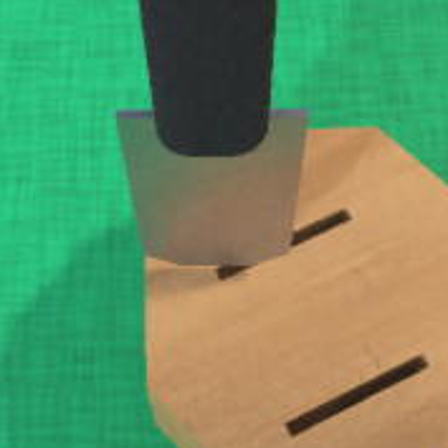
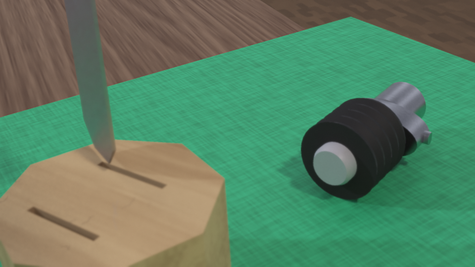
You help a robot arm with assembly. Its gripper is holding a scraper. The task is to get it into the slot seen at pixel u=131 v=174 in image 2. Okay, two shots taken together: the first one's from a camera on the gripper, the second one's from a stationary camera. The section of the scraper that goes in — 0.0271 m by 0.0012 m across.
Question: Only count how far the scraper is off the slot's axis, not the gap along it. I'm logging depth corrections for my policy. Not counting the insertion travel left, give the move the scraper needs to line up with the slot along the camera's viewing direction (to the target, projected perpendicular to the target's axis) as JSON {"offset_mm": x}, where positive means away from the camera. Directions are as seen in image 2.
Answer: {"offset_mm": -11}
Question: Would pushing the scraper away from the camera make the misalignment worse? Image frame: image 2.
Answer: Yes
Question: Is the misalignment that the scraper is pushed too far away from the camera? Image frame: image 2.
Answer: Yes
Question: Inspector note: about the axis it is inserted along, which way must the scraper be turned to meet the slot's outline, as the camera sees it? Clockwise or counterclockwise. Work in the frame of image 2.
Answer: counterclockwise
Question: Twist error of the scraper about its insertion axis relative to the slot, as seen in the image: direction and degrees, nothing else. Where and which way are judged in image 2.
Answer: clockwise 25°
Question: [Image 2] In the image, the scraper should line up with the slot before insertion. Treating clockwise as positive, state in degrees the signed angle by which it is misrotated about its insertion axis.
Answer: +25°
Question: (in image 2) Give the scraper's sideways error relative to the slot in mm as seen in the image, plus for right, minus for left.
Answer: -8 mm
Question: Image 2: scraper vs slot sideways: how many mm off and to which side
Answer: 8 mm, left
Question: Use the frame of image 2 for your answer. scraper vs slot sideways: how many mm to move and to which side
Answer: 8 mm, right
